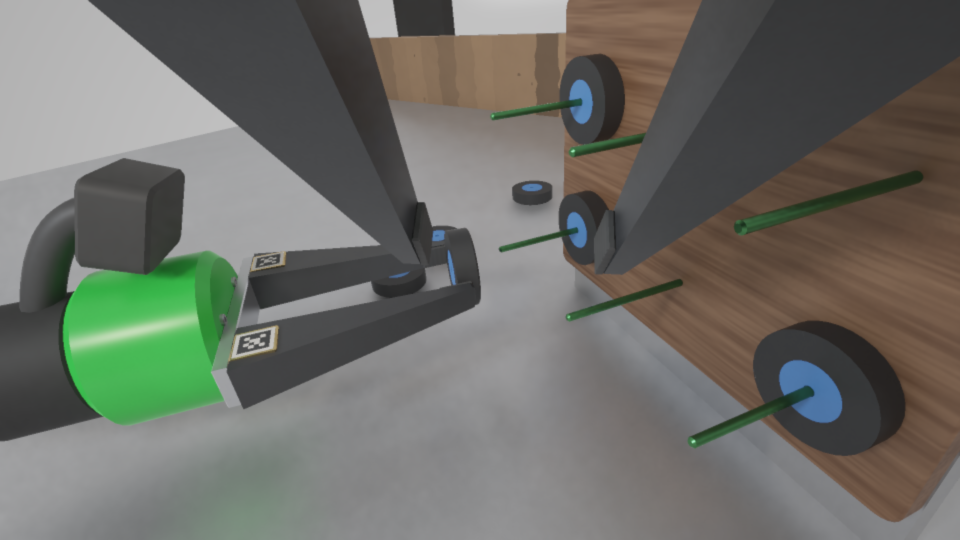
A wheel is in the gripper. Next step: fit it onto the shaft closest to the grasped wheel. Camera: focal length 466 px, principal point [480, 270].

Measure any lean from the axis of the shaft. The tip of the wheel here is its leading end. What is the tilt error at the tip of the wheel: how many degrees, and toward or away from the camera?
8° toward the camera
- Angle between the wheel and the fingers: 5°
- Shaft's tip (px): [499, 249]
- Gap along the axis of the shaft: 16.6 mm
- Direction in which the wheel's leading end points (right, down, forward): [0.97, -0.17, 0.15]
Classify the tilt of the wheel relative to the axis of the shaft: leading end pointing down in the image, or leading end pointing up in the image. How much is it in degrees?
5° down
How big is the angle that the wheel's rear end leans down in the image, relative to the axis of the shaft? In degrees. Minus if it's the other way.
-5
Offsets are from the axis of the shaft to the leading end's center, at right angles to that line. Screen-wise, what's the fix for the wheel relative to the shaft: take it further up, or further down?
Take it further up on the screen.
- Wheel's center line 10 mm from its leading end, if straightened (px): [454, 270]
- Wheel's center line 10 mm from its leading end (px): [453, 269]
